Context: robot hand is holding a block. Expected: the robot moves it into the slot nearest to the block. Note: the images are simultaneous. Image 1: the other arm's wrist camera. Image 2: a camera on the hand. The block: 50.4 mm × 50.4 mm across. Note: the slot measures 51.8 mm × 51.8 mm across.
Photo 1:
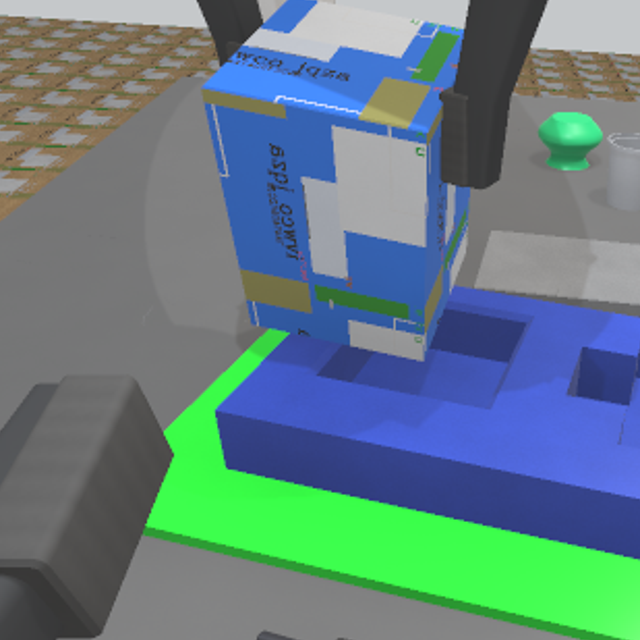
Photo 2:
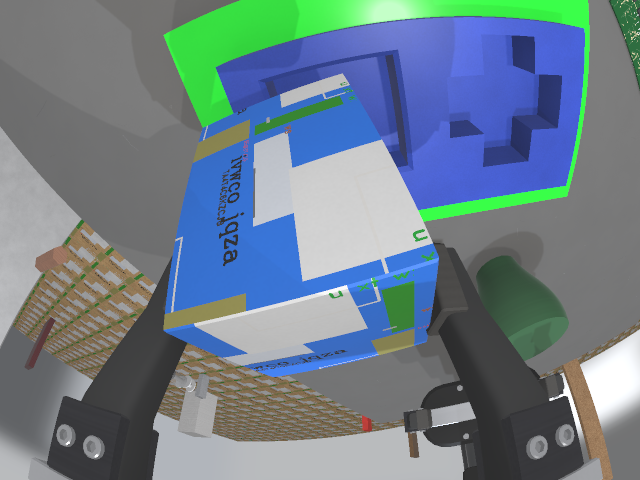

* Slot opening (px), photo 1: (428, 342)
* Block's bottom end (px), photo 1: (365, 286)
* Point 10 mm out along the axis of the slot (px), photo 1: (428, 314)
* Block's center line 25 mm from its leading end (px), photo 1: (361, 219)
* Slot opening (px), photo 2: (342, 125)
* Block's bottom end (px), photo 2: (295, 153)
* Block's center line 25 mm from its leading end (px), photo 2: (302, 198)
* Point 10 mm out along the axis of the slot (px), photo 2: (344, 134)
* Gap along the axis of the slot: 16 mm
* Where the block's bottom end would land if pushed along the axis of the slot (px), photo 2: (297, 137)
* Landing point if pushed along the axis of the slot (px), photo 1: (368, 332)
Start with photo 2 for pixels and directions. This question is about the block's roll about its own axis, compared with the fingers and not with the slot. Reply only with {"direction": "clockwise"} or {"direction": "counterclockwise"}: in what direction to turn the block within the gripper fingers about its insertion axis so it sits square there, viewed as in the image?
{"direction": "clockwise"}
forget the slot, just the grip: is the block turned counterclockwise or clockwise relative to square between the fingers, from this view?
counterclockwise
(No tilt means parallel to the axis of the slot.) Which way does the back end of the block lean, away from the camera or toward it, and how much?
Away from the camera, 11.3 degrees.
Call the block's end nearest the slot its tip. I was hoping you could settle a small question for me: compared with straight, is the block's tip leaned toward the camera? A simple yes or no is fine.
Yes
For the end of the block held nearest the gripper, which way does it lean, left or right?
right
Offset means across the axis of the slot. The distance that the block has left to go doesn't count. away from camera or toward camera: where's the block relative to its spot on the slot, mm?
away from camera, 5 mm
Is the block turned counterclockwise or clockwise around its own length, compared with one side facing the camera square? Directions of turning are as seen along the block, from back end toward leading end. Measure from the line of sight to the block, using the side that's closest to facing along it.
Counterclockwise
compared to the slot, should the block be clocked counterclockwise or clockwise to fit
clockwise
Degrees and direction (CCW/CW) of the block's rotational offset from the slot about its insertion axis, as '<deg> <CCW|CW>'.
3.8 CCW
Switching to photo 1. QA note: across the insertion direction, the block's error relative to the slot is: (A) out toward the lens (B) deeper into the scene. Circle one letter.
B
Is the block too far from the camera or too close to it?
Too far from the camera, by 7 mm.
